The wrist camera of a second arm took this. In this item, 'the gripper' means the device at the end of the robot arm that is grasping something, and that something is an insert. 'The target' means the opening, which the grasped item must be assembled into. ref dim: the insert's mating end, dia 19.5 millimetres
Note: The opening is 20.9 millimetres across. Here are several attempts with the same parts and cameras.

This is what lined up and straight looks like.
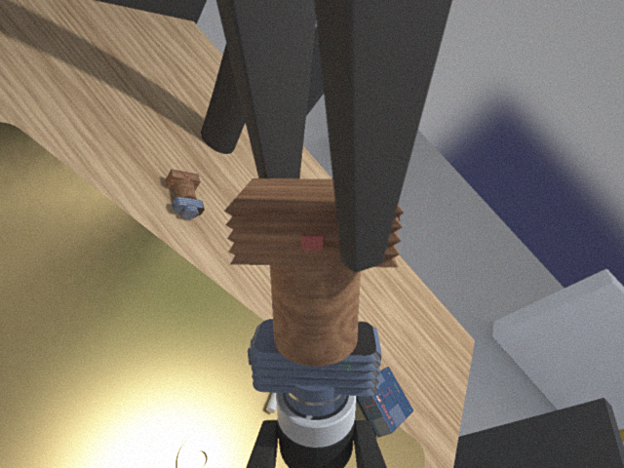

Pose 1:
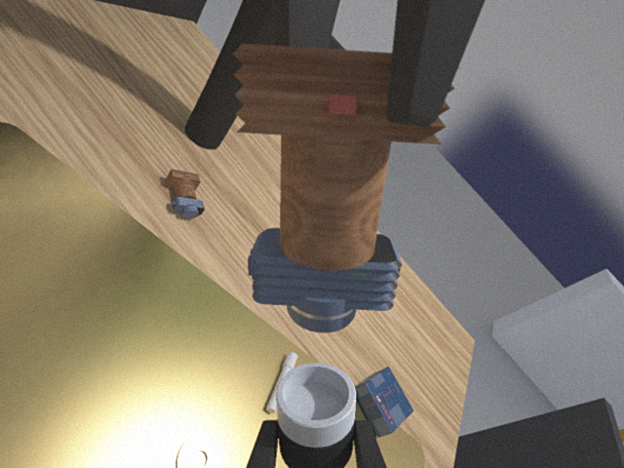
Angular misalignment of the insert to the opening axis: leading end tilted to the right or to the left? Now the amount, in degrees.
left, 4 degrees
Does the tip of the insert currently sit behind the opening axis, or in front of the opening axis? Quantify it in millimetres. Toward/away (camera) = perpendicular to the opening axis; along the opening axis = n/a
behind, 0.9 mm
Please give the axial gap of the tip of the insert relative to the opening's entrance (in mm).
29.9 mm

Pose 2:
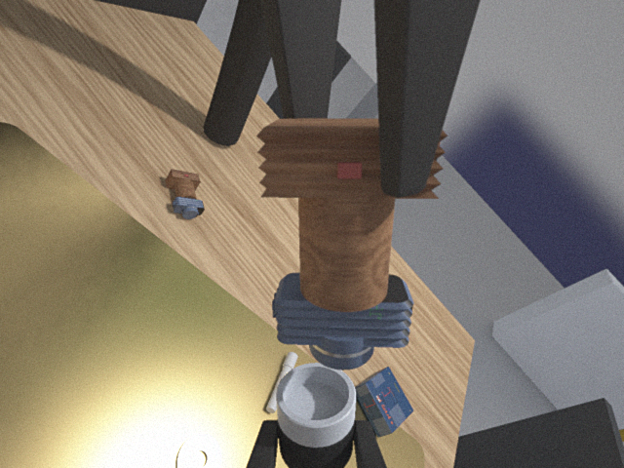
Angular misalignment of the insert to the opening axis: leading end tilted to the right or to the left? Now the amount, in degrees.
0 degrees
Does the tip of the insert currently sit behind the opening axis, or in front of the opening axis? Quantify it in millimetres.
behind, 2.4 mm
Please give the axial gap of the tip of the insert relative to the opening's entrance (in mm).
15.4 mm

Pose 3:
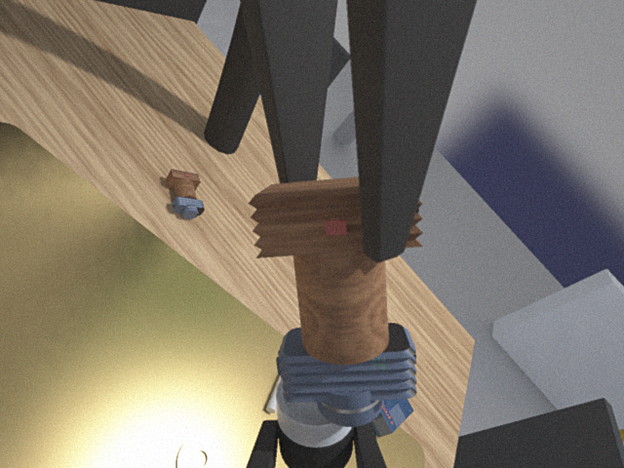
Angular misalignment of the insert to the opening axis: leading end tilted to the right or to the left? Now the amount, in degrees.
right, 5 degrees
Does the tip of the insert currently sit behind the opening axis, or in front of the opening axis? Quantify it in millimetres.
in front, 5.2 mm
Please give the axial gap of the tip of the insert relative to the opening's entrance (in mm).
1.7 mm

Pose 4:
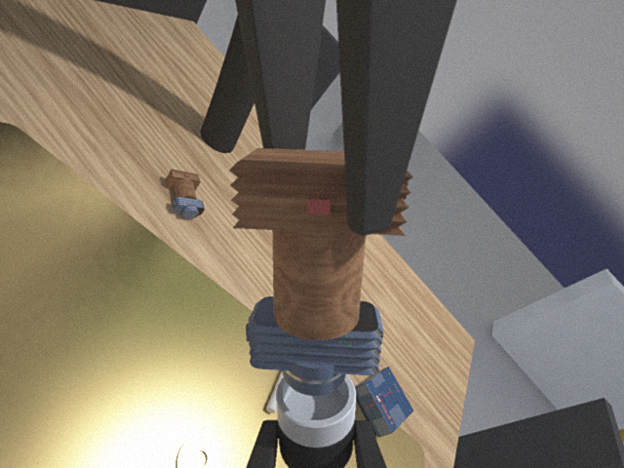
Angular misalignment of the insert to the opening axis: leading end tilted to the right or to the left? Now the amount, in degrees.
left, 2 degrees
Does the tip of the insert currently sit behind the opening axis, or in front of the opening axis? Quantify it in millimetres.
behind, 0.2 mm
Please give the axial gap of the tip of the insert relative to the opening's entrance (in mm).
7.7 mm

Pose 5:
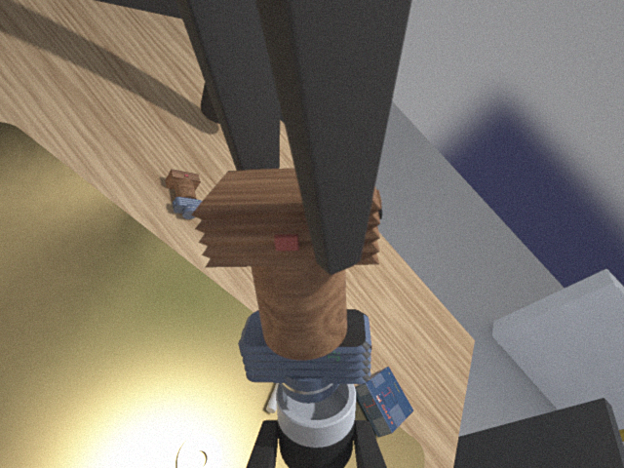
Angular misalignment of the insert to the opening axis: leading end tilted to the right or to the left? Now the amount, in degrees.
right, 3 degrees
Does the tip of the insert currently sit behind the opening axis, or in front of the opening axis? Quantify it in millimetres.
behind, 2.5 mm
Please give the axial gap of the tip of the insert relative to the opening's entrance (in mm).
3.4 mm

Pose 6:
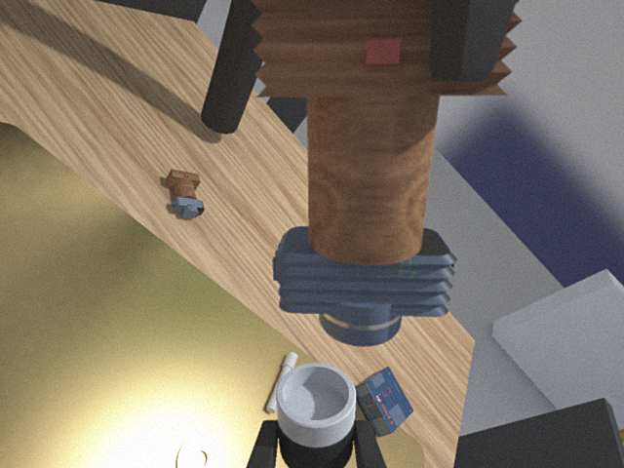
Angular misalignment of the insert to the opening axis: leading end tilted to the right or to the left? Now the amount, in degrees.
0 degrees
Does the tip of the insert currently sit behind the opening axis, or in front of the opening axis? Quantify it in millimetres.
in front, 11.6 mm
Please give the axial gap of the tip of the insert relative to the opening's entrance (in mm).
36.0 mm

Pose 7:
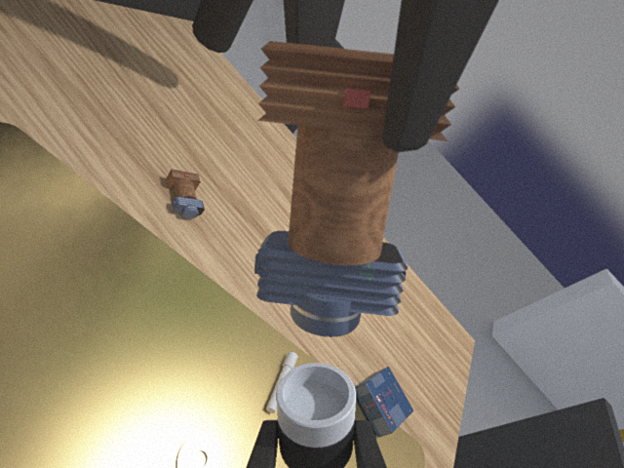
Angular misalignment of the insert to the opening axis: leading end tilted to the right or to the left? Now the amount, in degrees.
left, 6 degrees
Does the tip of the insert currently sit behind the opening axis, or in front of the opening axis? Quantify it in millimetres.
in front, 1.1 mm
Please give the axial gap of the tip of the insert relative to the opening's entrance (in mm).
28.9 mm
